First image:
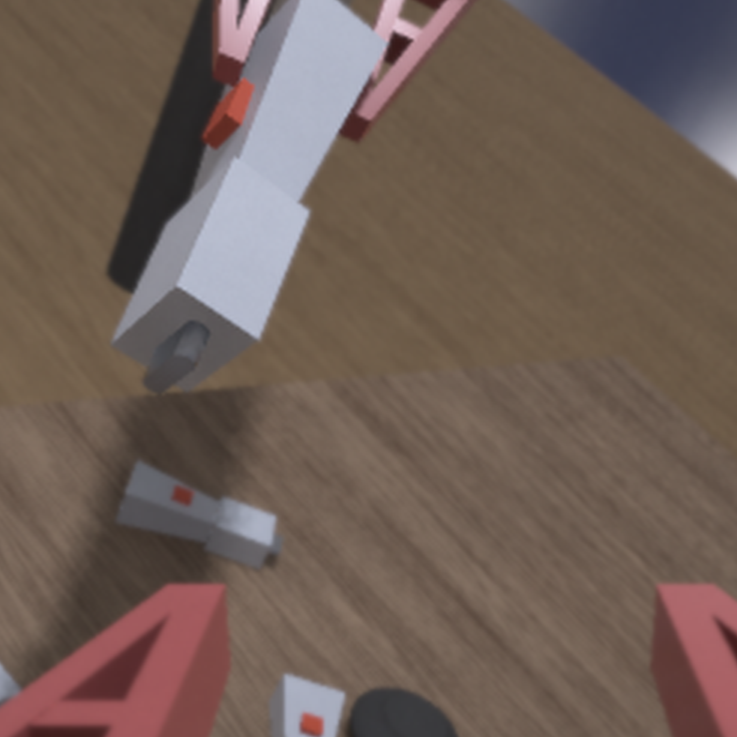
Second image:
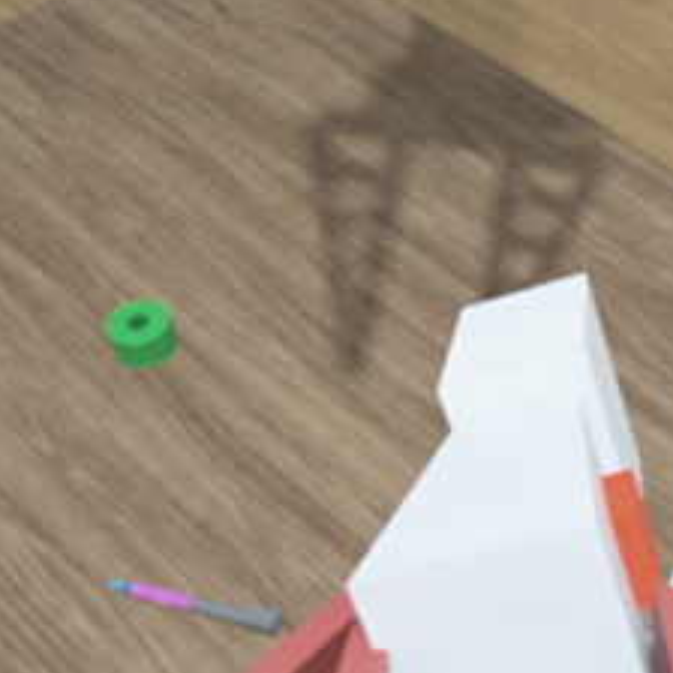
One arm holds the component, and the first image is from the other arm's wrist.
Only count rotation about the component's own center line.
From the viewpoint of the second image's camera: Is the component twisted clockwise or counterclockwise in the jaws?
Counterclockwise

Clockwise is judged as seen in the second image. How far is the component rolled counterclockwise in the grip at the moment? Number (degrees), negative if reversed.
17

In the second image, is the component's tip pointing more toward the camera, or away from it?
Away
